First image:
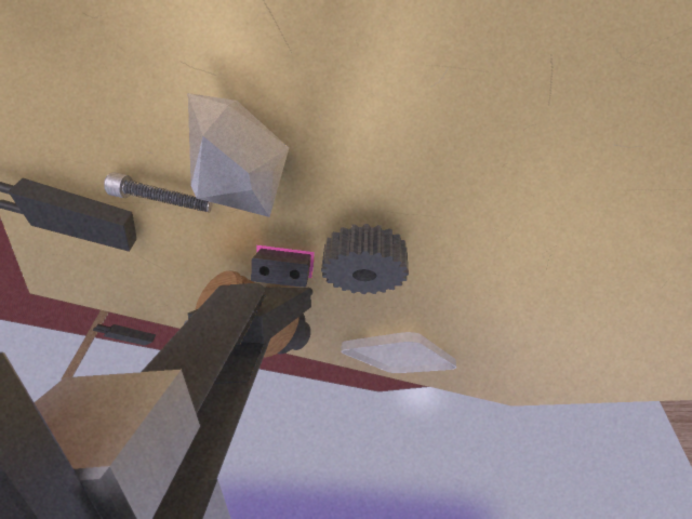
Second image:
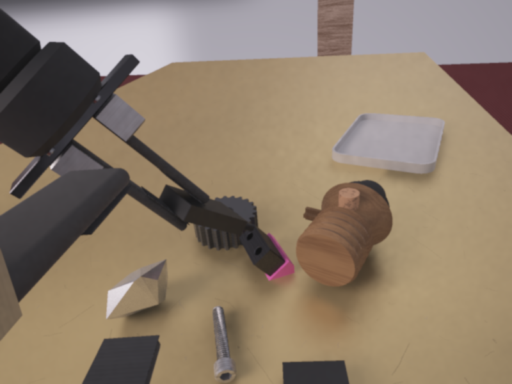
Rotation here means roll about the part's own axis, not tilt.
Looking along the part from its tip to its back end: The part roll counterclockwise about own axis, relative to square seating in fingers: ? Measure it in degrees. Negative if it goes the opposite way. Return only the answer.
-2
